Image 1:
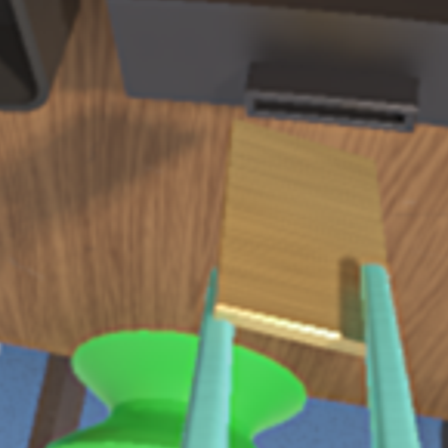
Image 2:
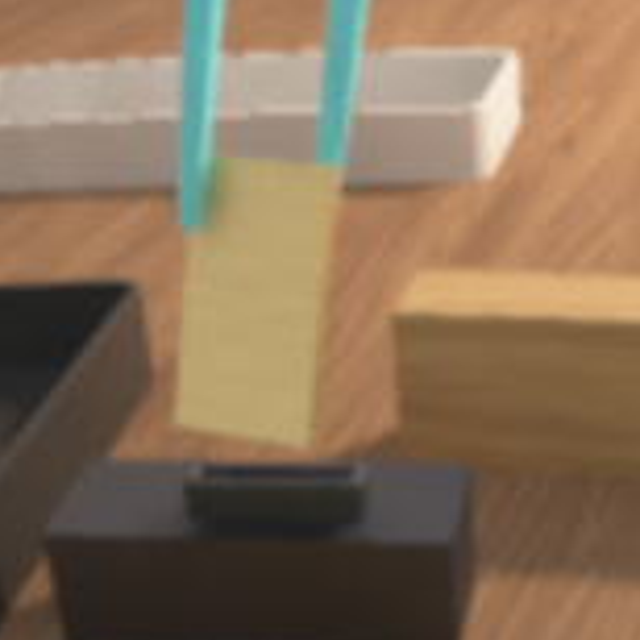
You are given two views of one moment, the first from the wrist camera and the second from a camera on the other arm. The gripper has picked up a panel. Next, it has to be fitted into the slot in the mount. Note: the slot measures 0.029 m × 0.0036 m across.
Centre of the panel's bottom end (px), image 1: (302, 144)
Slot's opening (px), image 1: (330, 113)
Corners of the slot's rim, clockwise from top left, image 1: (255, 100), (405, 115), (404, 127), (255, 112)
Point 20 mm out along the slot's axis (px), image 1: (319, 198)
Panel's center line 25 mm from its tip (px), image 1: (304, 228)
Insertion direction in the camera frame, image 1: [0.11, -0.87, 0.47]
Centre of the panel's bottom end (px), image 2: (243, 436)
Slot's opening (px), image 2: (272, 471)
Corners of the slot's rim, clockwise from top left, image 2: (199, 466), (352, 468), (348, 477), (194, 475)
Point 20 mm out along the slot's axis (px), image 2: (261, 372)
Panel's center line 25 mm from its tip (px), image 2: (254, 299)
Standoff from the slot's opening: 7.6 mm
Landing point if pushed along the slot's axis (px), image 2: (248, 473)
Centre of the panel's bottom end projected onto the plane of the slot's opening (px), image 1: (307, 114)
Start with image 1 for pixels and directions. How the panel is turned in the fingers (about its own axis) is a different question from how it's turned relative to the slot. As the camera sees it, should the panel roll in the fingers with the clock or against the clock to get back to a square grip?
against the clock
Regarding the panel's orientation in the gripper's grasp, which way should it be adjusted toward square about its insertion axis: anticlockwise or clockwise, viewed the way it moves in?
Anticlockwise
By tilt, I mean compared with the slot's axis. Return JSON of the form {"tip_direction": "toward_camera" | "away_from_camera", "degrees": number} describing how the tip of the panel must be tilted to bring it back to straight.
{"tip_direction": "toward_camera", "degrees": 18.5}
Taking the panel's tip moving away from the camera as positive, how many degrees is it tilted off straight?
18.5°
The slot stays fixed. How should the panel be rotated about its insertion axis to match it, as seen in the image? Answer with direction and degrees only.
counterclockwise 17.8 degrees
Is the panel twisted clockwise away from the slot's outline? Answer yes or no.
Yes
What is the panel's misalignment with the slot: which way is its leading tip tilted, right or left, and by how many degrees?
Left, 5.3 degrees
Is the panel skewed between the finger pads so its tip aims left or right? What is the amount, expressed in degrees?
0.0°
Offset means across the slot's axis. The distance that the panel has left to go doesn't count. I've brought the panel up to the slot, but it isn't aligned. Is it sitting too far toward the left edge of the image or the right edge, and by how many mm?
The left edge, 4.4 mm
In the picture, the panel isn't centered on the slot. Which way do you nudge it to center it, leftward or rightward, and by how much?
Rightward, 4.4 mm
